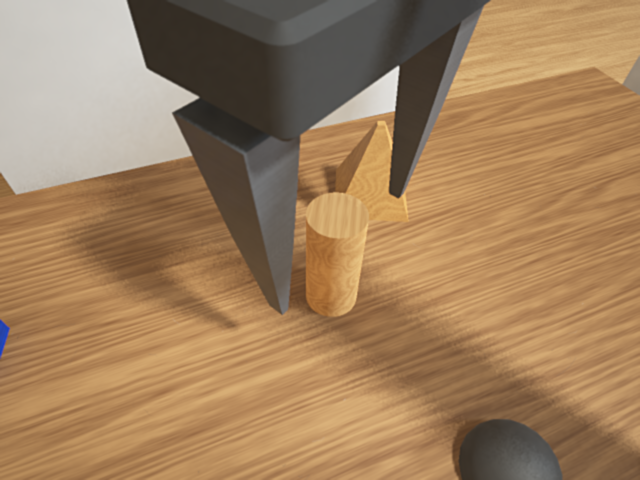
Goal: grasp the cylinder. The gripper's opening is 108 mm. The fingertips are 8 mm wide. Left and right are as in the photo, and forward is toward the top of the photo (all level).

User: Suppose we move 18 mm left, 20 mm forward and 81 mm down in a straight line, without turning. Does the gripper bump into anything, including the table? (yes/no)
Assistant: yes
